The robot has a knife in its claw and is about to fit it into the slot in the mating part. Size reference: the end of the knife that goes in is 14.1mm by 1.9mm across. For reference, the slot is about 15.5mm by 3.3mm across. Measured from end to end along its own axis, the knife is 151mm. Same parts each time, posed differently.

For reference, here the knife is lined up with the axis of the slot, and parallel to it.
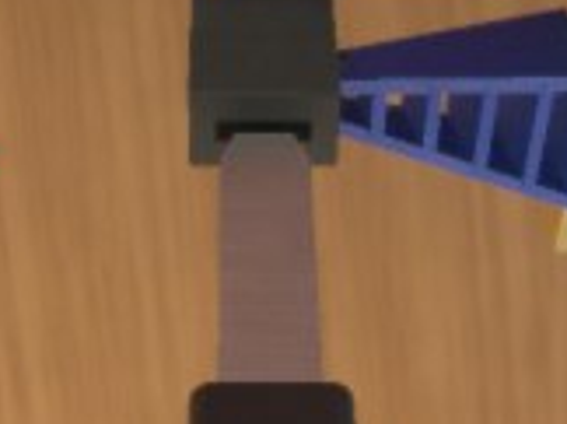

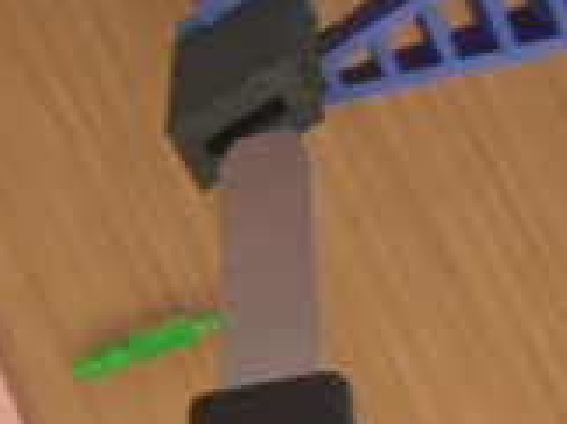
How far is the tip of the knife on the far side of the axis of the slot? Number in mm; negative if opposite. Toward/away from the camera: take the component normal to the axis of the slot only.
-3.3

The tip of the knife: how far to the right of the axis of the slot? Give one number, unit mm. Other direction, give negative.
3.2

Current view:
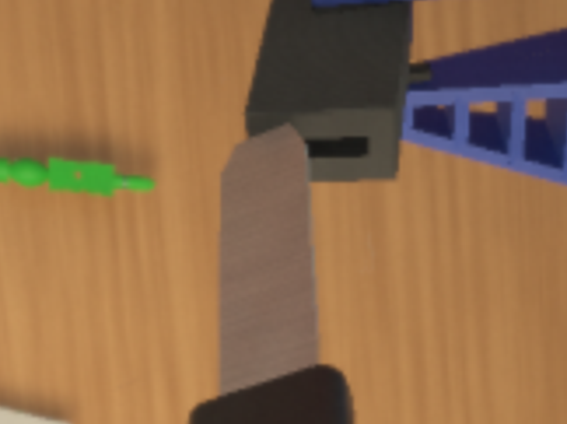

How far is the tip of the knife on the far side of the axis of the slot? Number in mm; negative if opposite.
-0.7

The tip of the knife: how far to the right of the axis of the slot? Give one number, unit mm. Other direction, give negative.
-9.5

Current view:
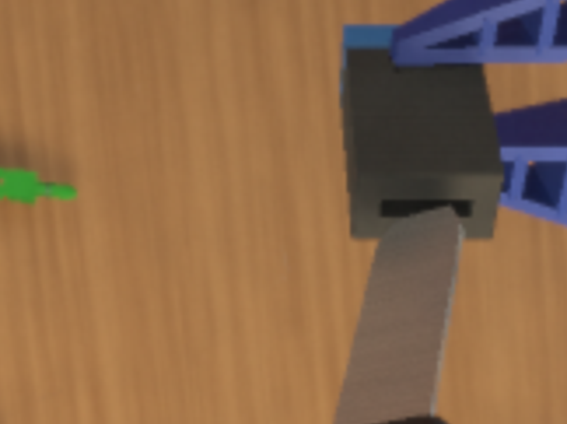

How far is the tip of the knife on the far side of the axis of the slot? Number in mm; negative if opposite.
-0.1

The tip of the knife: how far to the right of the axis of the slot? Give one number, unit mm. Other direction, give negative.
-0.5

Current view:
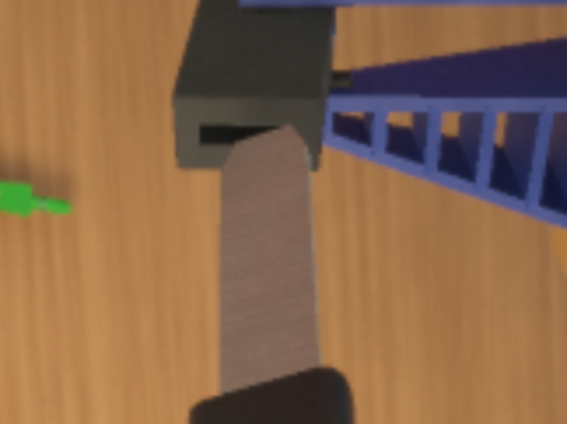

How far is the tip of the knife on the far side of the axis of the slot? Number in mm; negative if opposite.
-3.9

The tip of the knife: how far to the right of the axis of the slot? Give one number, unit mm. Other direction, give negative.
2.8

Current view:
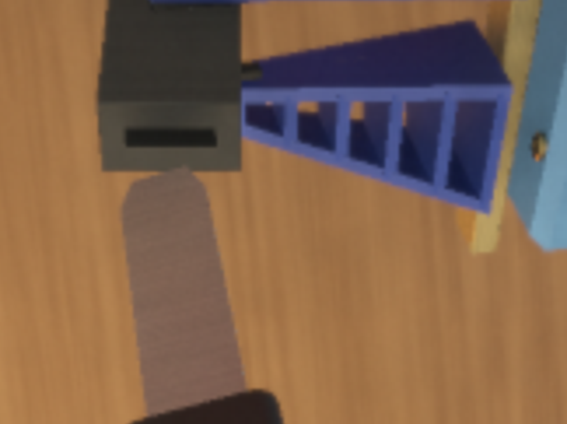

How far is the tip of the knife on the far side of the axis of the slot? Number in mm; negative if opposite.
-0.5

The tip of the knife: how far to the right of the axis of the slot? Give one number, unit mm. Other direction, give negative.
-1.5

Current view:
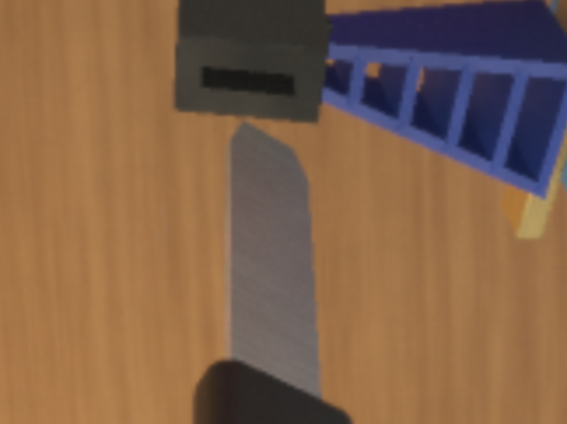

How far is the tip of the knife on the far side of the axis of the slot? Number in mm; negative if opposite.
4.1

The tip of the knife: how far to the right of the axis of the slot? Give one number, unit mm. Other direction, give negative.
2.6

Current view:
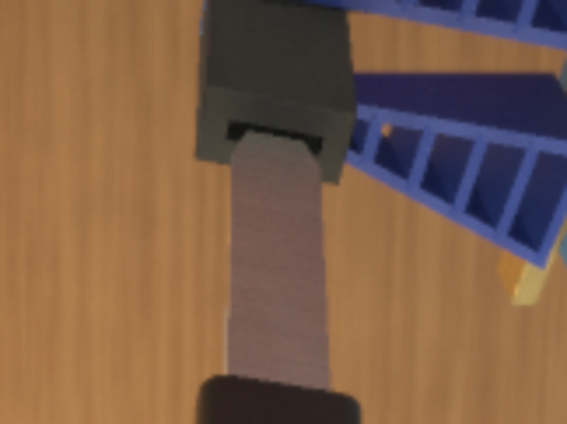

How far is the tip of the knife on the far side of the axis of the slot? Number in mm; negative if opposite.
-0.1

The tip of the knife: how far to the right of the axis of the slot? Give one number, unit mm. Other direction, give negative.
0.0
